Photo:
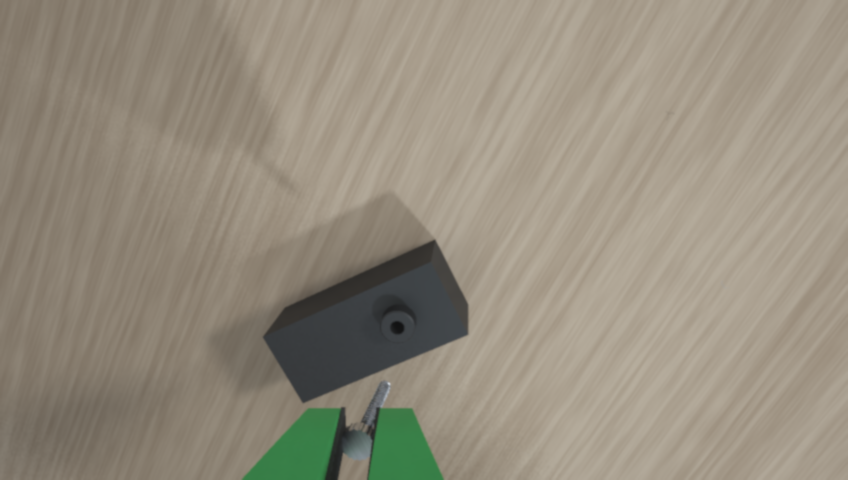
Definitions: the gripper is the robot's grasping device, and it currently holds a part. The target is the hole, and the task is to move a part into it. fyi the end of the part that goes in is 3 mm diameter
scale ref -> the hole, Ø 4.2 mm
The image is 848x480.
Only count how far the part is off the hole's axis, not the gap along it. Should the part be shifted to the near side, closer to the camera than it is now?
Yes
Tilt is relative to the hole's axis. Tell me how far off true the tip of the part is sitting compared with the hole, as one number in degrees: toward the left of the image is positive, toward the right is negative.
-5.6°
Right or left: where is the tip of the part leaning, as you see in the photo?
right
